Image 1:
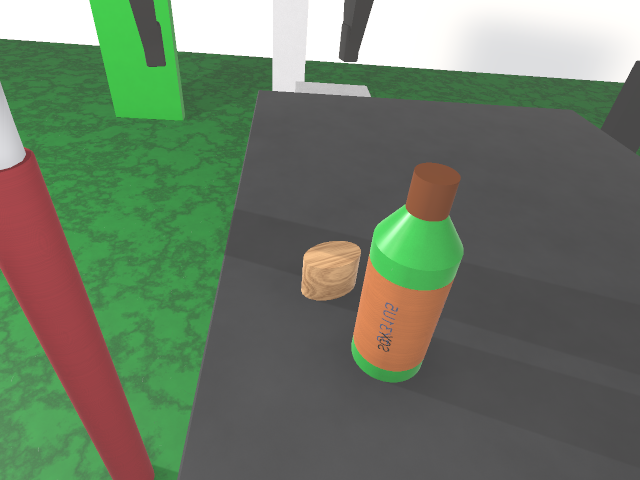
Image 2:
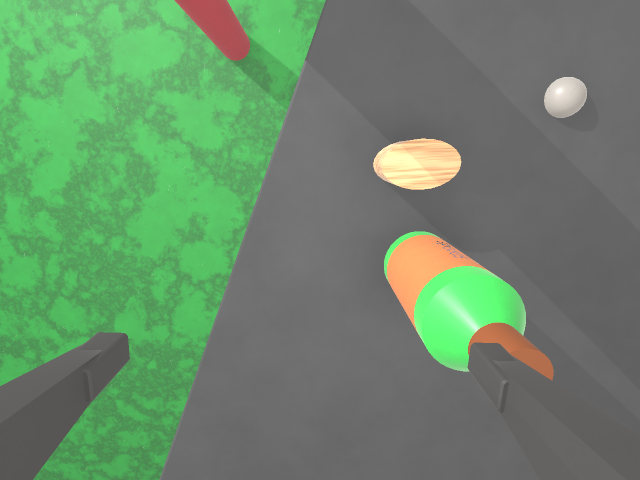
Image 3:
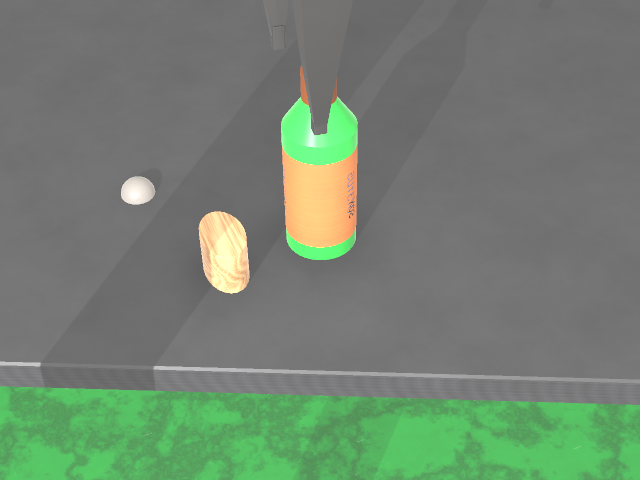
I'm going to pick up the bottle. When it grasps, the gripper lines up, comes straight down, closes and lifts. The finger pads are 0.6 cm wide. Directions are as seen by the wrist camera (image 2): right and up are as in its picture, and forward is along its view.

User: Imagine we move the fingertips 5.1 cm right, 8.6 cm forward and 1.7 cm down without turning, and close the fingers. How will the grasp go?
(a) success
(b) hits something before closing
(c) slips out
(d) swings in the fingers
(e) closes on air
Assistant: b

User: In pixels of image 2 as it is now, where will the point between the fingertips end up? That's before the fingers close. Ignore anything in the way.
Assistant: (410, 334)
